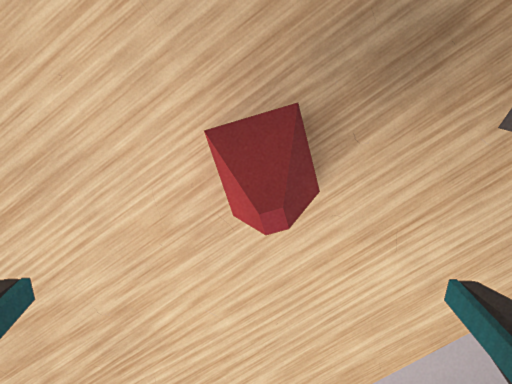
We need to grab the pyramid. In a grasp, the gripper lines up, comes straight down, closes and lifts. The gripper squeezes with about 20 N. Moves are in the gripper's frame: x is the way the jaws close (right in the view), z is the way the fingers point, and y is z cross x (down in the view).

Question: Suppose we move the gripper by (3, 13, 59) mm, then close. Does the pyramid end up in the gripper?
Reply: No.

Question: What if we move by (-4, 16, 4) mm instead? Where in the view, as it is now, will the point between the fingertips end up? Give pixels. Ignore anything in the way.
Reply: (227, 330)

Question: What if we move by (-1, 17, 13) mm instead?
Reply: (239, 309)

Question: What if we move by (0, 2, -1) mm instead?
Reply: (243, 298)

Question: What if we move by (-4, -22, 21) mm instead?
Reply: (230, 178)
